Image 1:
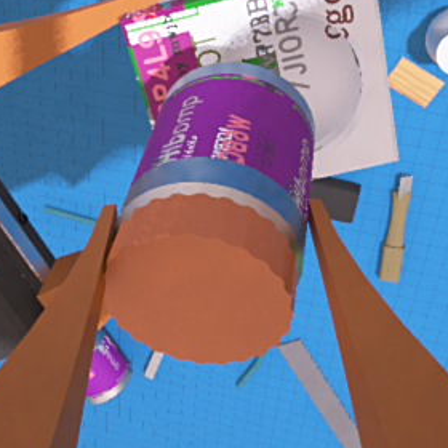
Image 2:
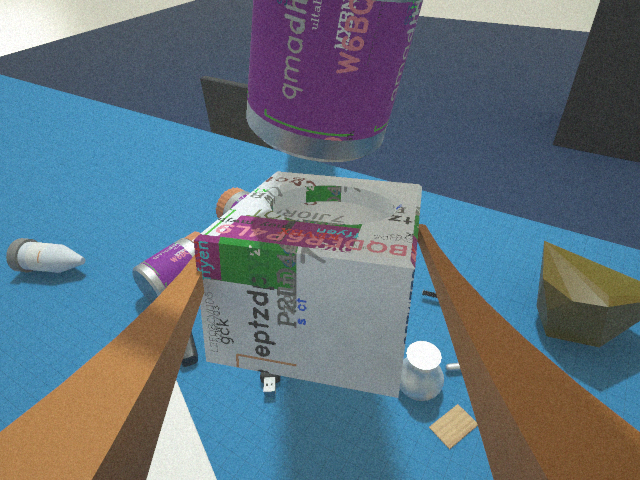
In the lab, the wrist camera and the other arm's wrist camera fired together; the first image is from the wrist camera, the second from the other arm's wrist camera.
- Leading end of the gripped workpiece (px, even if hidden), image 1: (237,127)
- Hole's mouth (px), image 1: (288,91)
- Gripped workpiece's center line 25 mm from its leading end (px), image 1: (223,184)
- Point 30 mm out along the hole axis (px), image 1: (300,125)
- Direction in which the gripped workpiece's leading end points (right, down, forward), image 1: [0.17, -0.66, 0.74]
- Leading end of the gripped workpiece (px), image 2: (315,129)
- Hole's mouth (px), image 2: (332,199)
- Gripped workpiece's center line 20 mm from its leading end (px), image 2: (326,65)
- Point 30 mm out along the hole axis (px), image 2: (335,117)
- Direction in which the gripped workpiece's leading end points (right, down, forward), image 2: [-0.16, 0.75, 0.64]
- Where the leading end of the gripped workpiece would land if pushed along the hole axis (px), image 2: (313,213)
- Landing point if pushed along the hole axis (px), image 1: (233,95)

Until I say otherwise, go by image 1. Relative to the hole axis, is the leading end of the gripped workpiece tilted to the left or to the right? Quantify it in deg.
13° right

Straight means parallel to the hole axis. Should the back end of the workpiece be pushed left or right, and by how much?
Right, 13°

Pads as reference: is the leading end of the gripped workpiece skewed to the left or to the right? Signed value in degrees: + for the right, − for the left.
10

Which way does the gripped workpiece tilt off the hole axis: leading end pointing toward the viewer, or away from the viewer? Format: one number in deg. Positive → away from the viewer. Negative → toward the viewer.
-12

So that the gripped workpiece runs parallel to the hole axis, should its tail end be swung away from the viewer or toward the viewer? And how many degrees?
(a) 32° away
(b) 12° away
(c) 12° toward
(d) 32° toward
c
